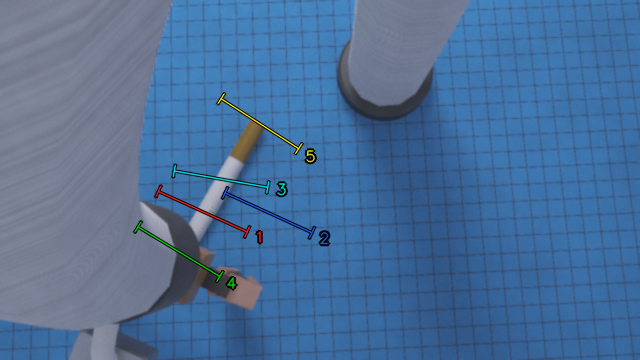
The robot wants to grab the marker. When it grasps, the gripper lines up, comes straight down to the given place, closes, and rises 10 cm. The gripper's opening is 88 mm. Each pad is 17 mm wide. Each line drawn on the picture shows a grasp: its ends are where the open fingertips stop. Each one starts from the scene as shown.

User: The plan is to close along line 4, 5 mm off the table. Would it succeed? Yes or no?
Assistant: Yes

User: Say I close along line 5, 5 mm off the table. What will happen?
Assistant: It's held firmly, and lifts cleanly.

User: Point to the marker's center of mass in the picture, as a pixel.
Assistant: [220, 188]

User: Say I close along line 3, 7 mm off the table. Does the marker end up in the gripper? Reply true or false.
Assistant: true
